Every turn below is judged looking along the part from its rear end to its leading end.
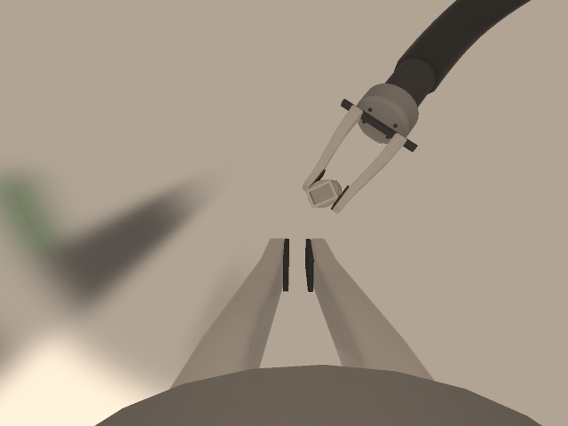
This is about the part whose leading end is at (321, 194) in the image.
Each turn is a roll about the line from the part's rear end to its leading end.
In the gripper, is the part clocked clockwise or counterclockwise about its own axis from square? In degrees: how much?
counterclockwise, 32°
